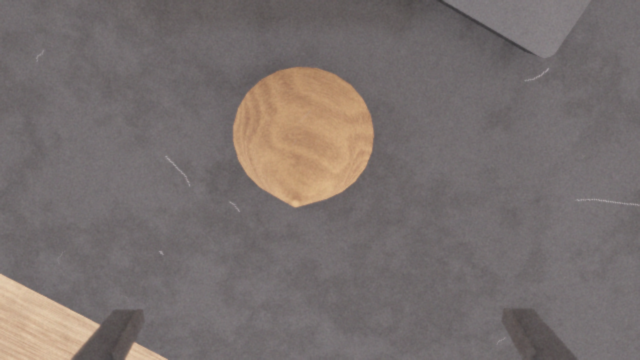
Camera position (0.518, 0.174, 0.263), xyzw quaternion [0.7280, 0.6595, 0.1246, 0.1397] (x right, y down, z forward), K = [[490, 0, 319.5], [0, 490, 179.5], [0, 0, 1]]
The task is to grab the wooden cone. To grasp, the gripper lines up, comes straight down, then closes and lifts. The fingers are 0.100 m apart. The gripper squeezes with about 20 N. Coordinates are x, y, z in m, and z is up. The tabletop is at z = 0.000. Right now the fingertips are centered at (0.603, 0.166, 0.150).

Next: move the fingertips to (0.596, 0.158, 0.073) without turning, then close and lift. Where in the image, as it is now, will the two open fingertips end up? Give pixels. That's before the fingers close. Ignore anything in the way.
(183, 188) and (420, 187)

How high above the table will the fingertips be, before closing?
0.073 m

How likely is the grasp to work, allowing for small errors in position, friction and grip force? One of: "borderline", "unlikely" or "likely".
likely
